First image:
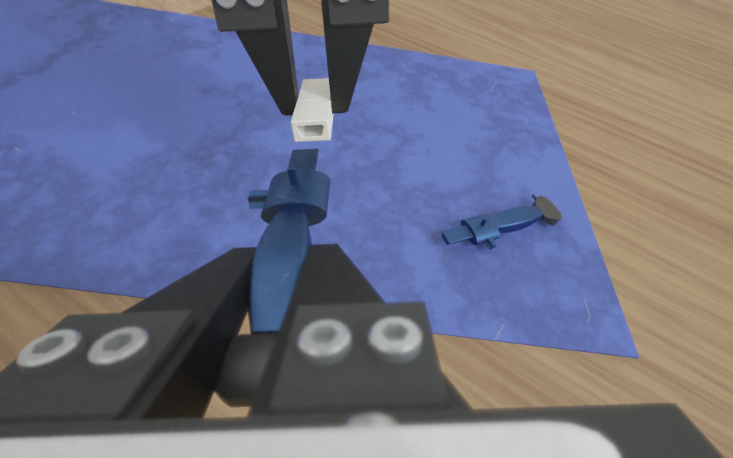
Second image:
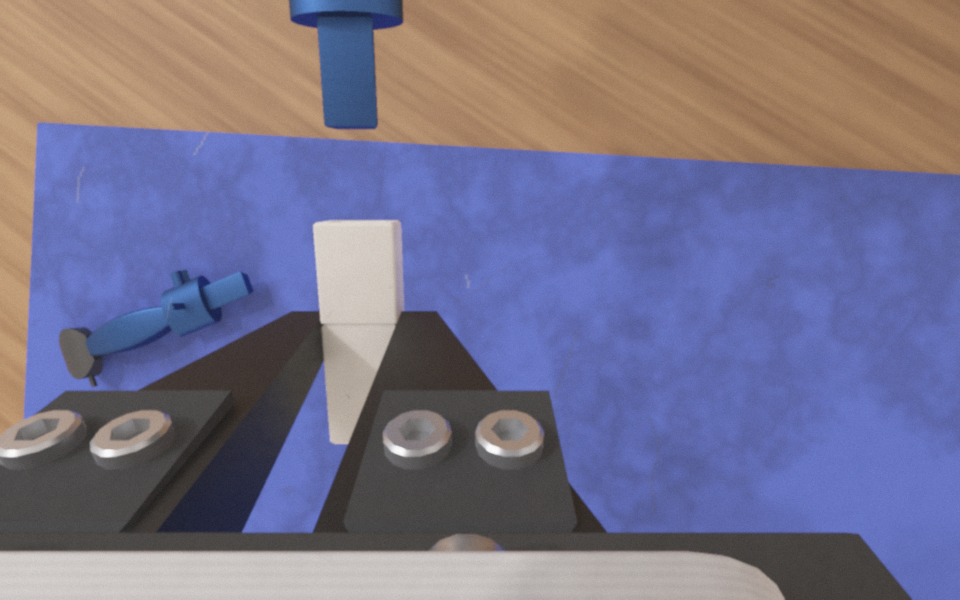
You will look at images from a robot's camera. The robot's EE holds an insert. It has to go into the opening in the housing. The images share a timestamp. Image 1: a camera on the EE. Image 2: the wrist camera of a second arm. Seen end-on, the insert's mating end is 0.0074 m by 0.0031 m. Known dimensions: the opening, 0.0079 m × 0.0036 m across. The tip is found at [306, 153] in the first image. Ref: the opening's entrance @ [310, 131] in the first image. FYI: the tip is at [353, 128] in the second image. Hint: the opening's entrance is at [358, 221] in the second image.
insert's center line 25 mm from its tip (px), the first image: [294, 210]
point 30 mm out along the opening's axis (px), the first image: [298, 190]
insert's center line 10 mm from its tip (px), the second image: [349, 49]
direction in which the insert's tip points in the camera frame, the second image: [0.00, 0.97, 0.23]
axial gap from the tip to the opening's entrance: 13 mm
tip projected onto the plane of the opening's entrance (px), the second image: [358, 221]
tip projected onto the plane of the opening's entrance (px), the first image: [310, 131]

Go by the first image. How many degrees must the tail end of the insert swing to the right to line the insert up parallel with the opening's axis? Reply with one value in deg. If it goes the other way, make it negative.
0.0

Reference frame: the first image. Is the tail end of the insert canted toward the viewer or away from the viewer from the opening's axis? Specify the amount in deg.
0.0 degrees

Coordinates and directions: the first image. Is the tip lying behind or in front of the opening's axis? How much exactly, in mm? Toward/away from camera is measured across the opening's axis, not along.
0 mm
